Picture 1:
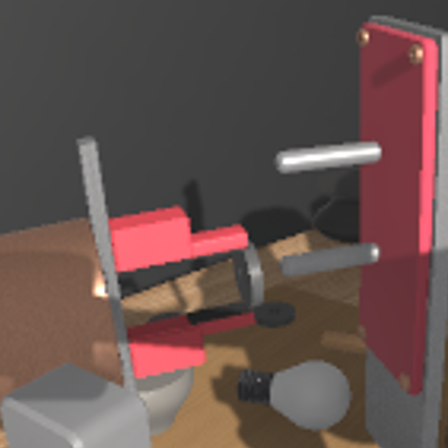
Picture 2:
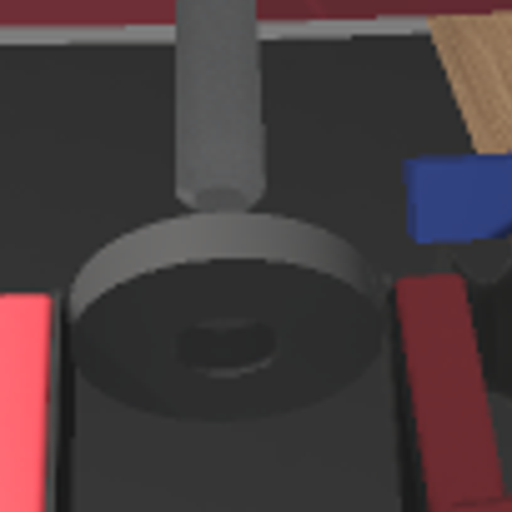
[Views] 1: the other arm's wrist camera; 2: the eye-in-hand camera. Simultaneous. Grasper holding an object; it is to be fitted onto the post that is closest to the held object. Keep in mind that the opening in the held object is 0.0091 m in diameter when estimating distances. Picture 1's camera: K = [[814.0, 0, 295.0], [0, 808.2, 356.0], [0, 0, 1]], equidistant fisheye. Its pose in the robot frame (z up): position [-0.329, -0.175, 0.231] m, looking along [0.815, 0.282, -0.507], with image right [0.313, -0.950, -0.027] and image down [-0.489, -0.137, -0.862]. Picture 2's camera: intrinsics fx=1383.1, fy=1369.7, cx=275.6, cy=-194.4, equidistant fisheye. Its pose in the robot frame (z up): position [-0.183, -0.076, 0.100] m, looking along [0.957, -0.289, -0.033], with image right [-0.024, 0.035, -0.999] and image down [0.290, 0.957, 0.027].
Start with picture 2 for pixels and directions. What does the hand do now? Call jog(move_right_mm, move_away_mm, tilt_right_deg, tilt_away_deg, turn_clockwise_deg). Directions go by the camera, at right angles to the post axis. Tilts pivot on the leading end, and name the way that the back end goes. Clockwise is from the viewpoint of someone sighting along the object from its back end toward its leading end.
jog(-0.2, 0.1, -2, 1, 0)
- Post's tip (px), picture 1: (280, 267)
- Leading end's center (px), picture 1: (253, 272)
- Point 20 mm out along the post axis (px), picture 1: (231, 275)
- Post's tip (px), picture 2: (220, 202)
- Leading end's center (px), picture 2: (224, 301)
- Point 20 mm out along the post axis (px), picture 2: (224, 391)
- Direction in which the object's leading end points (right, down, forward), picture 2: [-0.07, -0.57, 0.82]
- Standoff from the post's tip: 11.0 mm
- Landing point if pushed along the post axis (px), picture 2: (222, 201)
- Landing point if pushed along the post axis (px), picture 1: (281, 267)
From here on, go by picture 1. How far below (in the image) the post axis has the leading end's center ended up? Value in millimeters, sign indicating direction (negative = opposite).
0.2
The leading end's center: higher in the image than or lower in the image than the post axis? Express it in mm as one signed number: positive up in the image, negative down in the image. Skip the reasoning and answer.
-0.2
